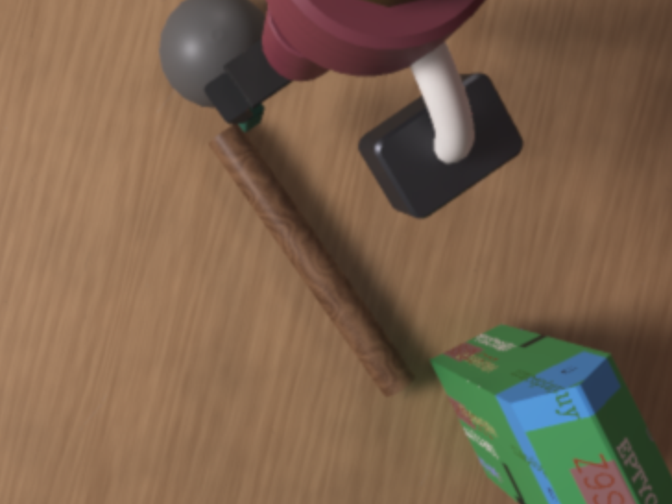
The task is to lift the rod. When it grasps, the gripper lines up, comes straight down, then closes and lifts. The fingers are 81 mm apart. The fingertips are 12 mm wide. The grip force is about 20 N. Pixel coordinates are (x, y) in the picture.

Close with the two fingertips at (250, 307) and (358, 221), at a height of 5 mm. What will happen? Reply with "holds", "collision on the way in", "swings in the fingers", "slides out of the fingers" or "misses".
holds
